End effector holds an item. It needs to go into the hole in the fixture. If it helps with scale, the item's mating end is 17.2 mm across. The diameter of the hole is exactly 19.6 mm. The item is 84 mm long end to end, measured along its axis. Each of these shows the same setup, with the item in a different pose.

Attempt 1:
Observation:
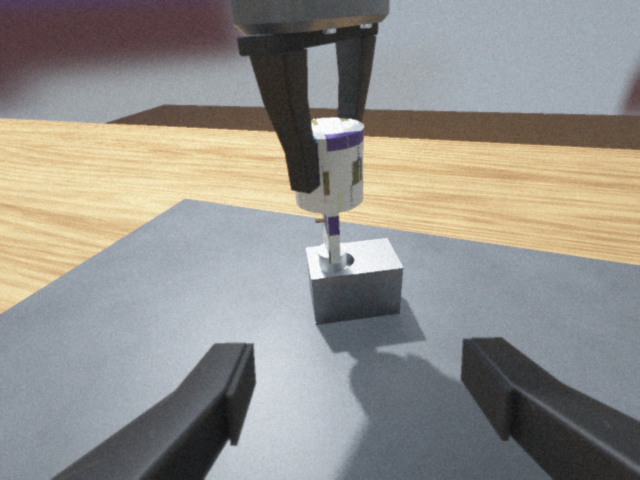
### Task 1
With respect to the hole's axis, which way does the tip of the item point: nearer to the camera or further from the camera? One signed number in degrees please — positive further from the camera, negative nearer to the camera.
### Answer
0

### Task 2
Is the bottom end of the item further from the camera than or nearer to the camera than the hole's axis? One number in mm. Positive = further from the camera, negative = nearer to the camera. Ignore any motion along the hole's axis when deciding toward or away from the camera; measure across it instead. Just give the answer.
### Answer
-7.5

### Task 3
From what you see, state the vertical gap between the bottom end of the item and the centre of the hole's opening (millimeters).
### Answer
2.0 mm

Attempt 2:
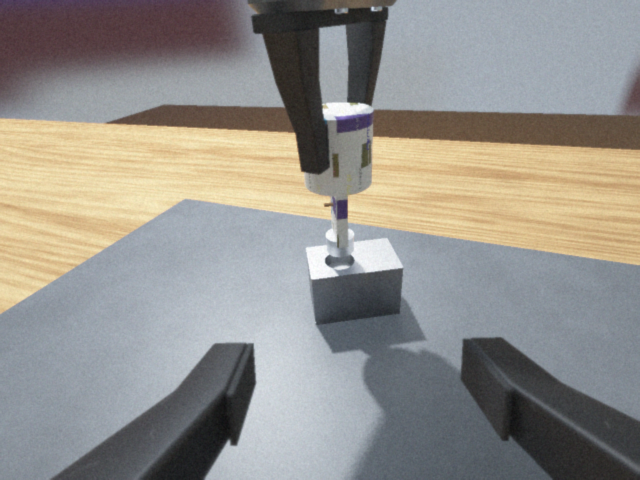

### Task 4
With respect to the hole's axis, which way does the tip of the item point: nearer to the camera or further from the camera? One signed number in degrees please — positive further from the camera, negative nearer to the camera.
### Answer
0

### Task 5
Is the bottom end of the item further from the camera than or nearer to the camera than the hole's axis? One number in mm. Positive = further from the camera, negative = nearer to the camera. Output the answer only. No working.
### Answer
-0.5

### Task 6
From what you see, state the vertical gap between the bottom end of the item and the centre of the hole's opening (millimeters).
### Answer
8.2 mm
